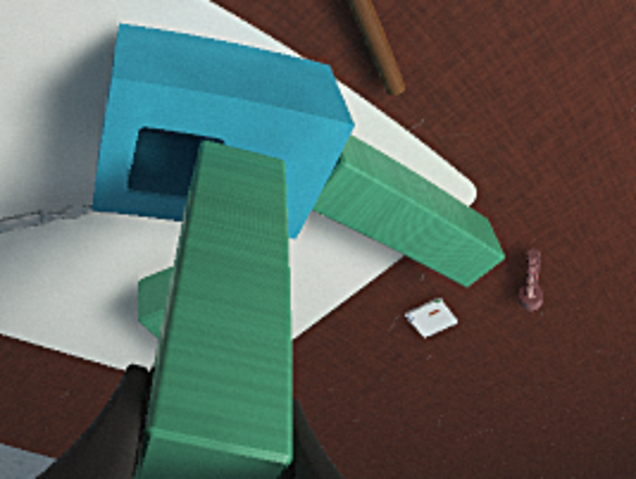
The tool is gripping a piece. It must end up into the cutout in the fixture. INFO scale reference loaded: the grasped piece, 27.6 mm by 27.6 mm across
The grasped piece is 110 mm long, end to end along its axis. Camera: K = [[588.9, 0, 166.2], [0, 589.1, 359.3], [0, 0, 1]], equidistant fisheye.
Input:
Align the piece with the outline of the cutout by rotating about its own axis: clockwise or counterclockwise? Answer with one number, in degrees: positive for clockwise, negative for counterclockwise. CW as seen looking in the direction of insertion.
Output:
2
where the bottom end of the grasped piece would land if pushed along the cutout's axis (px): (230, 161)
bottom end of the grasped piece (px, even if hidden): (234, 183)
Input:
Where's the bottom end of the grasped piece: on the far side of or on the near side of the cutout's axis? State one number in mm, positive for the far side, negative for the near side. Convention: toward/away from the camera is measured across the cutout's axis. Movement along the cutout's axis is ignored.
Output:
-0.2
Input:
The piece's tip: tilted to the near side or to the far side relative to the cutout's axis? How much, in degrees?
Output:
far side, 10°
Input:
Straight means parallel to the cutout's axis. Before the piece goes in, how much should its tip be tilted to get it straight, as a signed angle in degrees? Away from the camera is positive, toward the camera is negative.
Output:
-10°
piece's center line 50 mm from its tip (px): (225, 282)
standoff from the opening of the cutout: 11.6 mm
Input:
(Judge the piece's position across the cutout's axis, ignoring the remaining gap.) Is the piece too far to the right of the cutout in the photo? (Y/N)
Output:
Y
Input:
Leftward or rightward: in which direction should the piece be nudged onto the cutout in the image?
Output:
Leftward
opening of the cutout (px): (173, 166)
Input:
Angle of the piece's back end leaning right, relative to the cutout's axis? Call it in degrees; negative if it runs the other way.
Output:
-7
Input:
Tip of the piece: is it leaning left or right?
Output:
Right.
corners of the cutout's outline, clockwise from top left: (139, 128), (223, 141), (203, 201), (126, 191)
